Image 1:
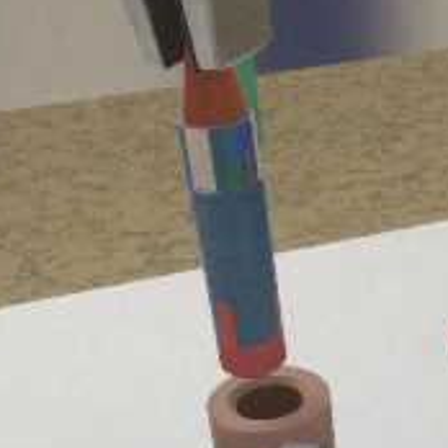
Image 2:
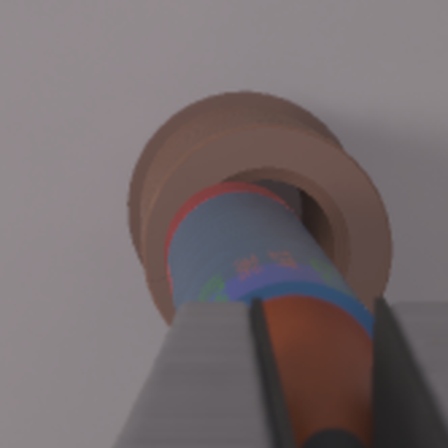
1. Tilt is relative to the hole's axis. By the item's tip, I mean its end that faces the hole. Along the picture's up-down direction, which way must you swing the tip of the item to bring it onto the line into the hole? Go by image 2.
Downward

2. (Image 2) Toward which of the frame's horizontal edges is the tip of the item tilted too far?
Toward the top edge

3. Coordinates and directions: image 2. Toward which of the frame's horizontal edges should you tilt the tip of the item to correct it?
Toward the bottom edge

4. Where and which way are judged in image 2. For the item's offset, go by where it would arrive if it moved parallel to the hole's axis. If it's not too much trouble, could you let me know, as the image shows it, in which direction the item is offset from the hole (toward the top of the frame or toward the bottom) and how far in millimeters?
Toward the top of the frame, 1.1 mm

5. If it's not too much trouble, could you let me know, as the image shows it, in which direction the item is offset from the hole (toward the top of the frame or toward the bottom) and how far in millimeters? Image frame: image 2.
Toward the top of the frame, 1.1 mm

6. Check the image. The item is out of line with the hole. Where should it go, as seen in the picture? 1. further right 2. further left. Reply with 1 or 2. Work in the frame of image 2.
1

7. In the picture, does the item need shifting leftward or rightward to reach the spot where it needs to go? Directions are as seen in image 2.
It needs shifting rightward.

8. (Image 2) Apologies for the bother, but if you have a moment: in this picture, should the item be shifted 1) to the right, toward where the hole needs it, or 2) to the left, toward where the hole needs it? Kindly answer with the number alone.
1
